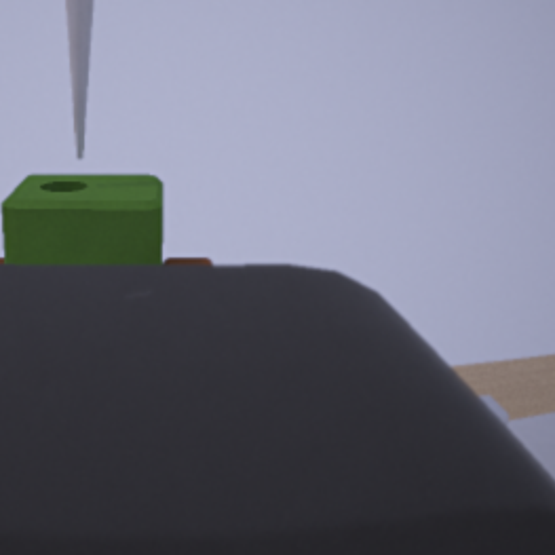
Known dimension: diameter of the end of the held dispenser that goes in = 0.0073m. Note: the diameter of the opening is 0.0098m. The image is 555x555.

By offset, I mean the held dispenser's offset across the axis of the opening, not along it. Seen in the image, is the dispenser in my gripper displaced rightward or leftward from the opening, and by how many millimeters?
Rightward, 3.3 mm
